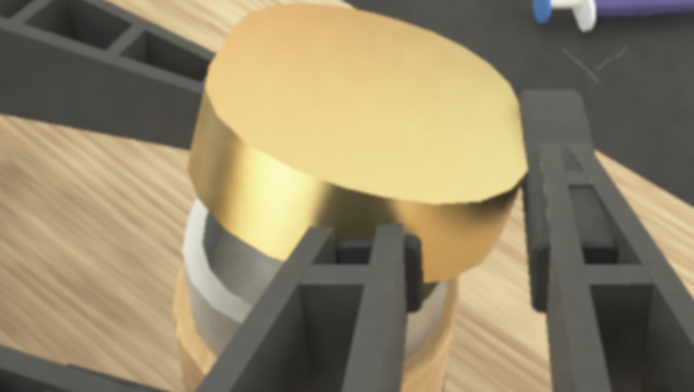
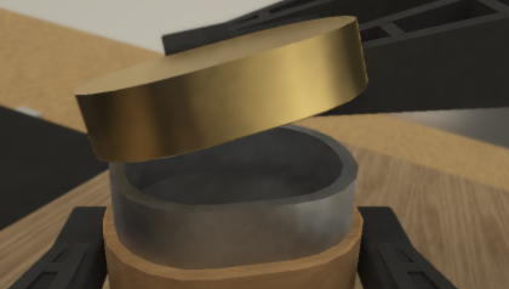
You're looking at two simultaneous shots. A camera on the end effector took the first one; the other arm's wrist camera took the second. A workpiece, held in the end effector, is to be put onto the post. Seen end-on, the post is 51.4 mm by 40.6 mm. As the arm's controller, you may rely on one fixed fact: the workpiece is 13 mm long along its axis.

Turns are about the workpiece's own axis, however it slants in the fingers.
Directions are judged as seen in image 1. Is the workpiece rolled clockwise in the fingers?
No
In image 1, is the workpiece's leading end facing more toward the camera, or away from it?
Away
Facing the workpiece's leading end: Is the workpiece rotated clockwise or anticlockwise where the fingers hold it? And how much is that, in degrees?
3° clockwise
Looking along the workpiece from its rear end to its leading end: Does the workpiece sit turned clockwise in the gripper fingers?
No
